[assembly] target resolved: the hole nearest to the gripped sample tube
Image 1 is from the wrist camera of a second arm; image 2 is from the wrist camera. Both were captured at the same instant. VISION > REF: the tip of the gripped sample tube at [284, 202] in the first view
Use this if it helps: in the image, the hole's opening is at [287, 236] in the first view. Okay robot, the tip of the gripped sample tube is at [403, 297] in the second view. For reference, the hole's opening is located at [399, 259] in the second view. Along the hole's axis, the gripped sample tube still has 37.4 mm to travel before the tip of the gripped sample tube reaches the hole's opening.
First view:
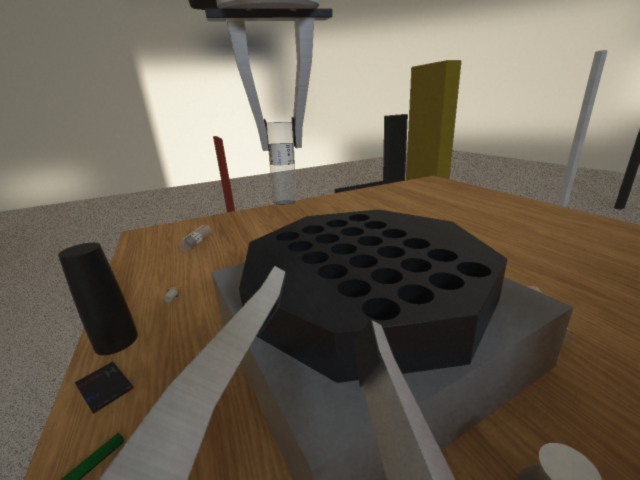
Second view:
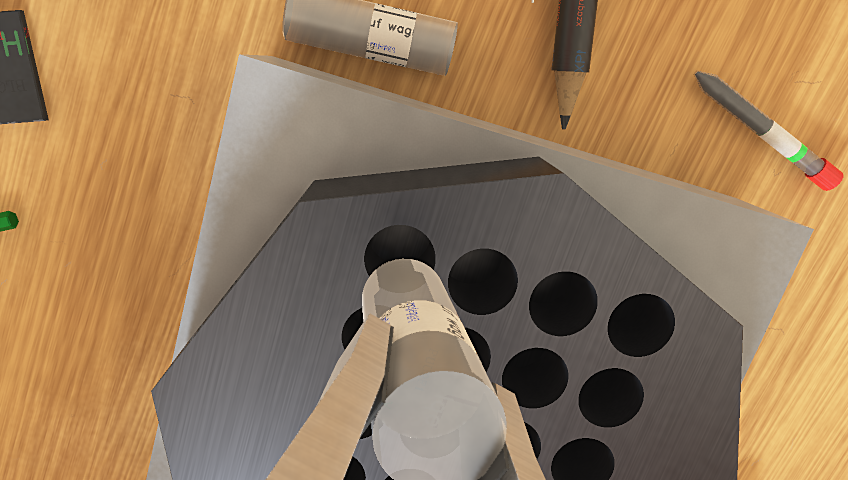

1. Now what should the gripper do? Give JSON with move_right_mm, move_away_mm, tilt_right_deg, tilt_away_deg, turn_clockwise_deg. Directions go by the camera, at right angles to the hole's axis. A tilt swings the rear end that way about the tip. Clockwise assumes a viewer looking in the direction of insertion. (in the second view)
{"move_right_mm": -0.8, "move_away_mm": -0.4, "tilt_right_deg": -5, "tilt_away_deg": 2, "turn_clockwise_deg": 0}
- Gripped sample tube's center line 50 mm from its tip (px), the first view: [281, 151]
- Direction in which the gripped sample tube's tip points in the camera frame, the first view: [0.03, 0.94, 0.33]
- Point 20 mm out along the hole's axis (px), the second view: [400, 277]
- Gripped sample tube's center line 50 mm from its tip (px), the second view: [423, 370]
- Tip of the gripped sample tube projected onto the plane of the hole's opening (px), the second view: [402, 260]
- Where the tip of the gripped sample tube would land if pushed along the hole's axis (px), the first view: [288, 236]
